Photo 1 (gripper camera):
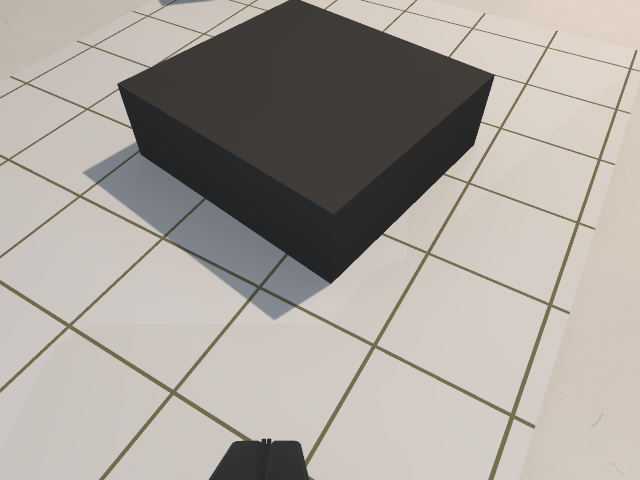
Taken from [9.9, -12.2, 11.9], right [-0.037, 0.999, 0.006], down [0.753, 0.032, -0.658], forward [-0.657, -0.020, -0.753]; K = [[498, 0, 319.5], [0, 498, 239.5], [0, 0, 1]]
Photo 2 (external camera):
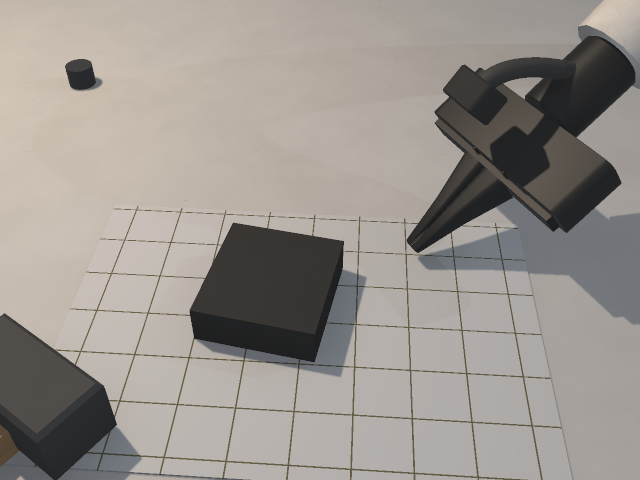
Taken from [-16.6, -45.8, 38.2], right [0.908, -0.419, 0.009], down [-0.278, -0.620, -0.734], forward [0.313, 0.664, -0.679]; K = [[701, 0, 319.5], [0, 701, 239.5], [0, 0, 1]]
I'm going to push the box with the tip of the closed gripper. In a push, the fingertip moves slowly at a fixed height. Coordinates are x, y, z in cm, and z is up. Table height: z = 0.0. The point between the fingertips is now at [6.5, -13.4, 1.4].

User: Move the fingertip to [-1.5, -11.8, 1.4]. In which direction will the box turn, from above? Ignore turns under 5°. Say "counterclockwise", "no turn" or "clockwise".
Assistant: counterclockwise

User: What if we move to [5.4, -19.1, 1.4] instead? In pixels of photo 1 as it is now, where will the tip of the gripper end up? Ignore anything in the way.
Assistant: [16, 389]
